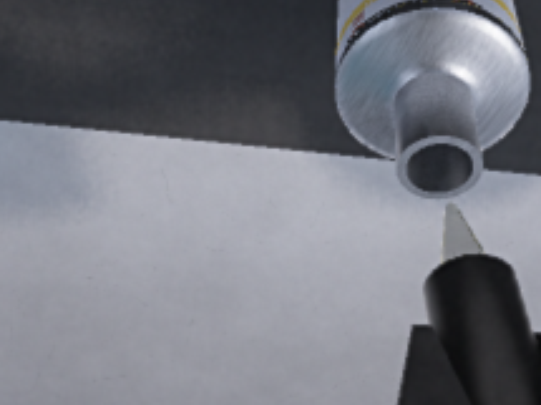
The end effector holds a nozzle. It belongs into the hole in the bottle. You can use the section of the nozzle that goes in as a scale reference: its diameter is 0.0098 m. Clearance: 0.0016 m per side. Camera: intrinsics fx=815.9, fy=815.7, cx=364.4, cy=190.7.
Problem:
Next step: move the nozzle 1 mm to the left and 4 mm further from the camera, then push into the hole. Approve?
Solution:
Not yet. Swing the nozzle's tail end 5 degrees to the left and 4 degrees further from the camera, pivoting on its tip. Then make that move, and guide it straight in.
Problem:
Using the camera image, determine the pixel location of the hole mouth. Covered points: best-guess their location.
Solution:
(439, 168)
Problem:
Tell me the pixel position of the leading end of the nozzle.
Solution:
(450, 206)
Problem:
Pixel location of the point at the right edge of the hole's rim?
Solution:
(473, 165)
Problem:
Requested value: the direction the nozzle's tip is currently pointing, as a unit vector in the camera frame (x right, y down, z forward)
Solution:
[-0.07, -0.64, 0.77]
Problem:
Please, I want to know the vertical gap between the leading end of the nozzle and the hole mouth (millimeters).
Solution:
15 mm
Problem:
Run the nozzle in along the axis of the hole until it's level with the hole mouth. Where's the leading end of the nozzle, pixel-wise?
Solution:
(444, 150)
